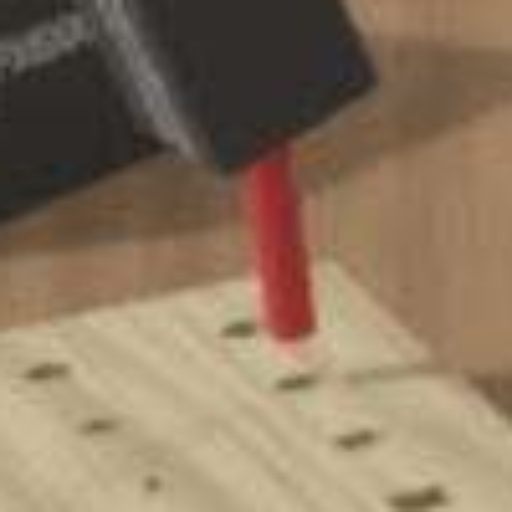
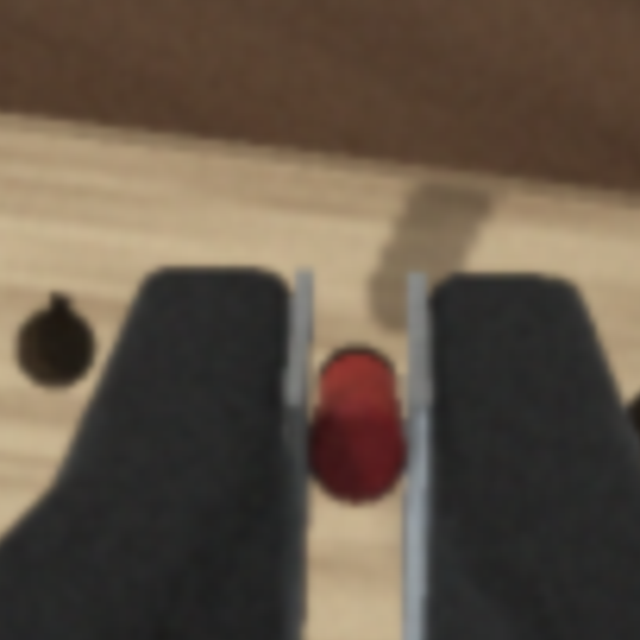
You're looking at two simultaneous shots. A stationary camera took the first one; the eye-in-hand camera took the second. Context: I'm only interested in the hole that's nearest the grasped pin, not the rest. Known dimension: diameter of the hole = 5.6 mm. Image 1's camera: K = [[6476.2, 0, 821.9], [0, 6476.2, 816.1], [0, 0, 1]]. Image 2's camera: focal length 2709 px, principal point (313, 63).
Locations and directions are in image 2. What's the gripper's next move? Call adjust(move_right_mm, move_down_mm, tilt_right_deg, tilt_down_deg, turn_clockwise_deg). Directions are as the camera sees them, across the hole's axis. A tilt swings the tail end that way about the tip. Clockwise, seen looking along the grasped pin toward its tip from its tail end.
adjust(-0.1, -0.1, 0, 0, 0)
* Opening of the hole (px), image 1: (301, 382)
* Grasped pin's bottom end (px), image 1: (293, 335)
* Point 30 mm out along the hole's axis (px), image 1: (260, 101)
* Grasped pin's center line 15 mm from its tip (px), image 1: (273, 195)
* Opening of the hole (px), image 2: (357, 386)
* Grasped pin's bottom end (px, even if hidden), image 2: (358, 394)
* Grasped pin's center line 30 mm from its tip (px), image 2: (357, 442)
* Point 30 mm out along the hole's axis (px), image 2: (356, 431)
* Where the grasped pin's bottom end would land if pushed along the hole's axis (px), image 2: (358, 388)
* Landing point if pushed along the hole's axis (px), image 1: (300, 383)
